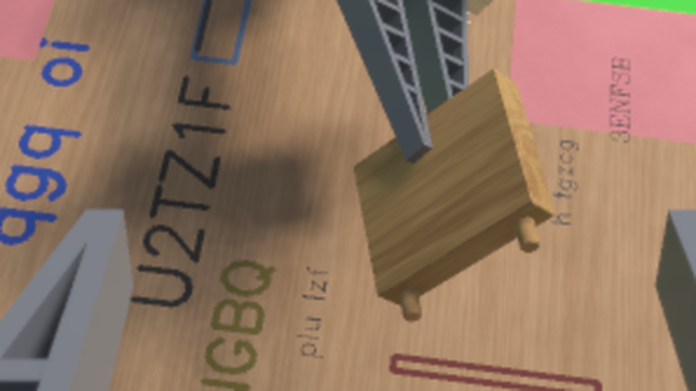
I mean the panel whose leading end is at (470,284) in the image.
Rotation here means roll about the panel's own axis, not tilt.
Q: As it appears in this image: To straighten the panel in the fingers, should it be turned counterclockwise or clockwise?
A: counterclockwise

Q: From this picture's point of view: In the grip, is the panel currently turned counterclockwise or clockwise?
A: clockwise

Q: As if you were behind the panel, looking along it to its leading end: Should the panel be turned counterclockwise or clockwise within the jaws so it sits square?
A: clockwise

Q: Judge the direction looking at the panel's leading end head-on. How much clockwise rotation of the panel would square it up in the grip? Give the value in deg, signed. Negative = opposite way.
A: -7.2
